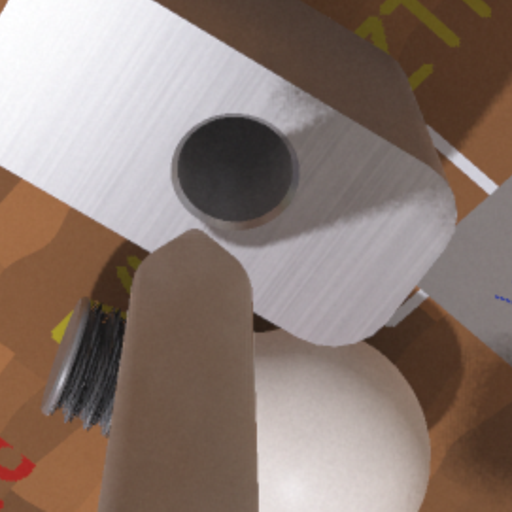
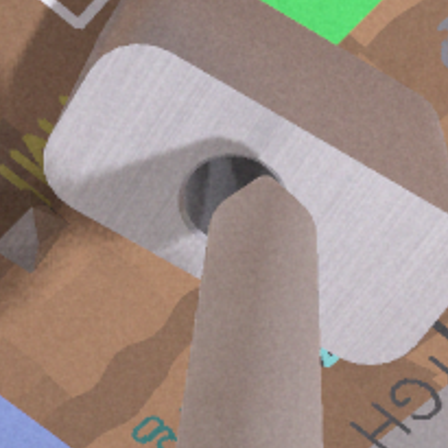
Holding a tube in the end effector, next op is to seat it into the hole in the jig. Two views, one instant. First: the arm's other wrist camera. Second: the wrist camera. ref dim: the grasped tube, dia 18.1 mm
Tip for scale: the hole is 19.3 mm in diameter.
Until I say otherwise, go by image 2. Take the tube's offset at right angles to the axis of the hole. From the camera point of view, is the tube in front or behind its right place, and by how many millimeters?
In front, 8.9 mm
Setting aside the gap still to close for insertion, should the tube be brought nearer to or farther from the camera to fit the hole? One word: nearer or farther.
farther
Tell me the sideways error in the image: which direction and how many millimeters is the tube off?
Right, 5.7 mm
